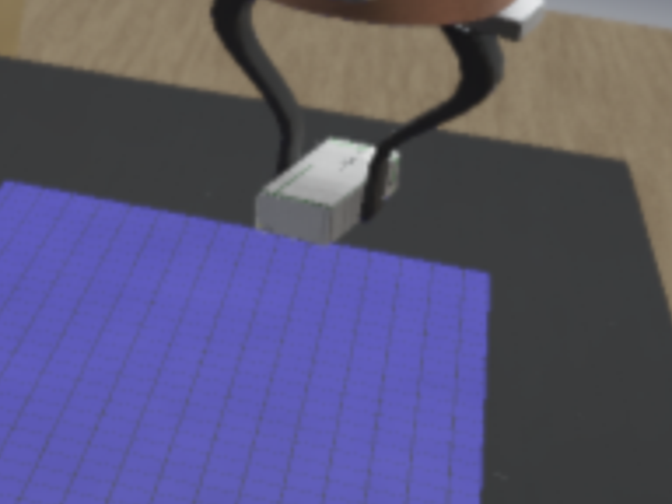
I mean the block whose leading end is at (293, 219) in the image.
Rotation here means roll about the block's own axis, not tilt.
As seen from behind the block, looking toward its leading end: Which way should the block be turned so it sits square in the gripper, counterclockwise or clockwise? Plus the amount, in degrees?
4.4° counterclockwise

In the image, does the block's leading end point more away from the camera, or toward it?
toward

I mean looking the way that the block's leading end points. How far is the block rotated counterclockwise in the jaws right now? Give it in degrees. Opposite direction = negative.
-4.4

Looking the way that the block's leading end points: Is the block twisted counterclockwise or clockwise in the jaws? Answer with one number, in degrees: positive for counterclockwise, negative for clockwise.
-4.4
